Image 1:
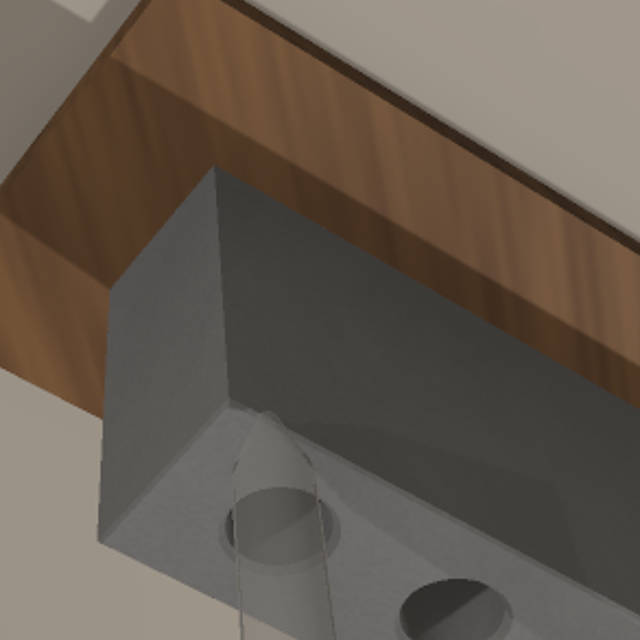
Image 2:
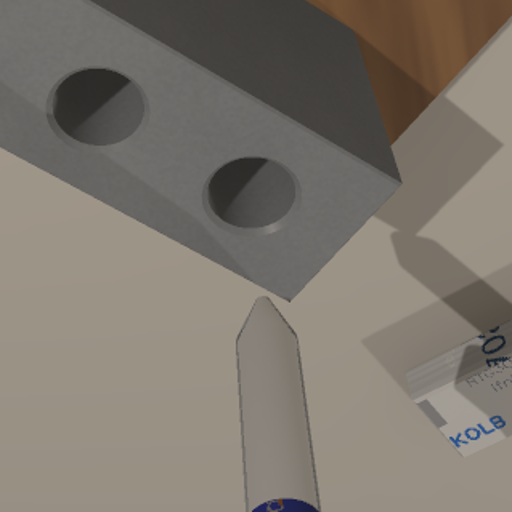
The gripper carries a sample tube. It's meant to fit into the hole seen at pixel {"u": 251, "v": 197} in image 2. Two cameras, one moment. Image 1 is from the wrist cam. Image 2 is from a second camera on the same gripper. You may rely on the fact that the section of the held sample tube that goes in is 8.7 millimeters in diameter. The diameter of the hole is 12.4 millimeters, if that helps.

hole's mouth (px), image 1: (279, 532)
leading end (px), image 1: (267, 418)
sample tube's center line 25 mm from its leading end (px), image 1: (287, 626)
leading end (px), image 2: (262, 301)
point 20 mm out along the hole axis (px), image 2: (262, 303)
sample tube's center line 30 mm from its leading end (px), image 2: (281, 489)
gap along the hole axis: 1 mm
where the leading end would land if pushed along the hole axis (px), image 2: (262, 296)
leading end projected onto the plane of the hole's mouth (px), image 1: (266, 411)
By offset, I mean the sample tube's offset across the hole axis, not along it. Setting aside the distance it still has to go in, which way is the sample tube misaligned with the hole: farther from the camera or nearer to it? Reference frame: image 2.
Farther
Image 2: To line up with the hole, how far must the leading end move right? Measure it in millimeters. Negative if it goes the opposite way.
0
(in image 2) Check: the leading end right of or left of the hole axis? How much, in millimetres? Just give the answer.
0 mm
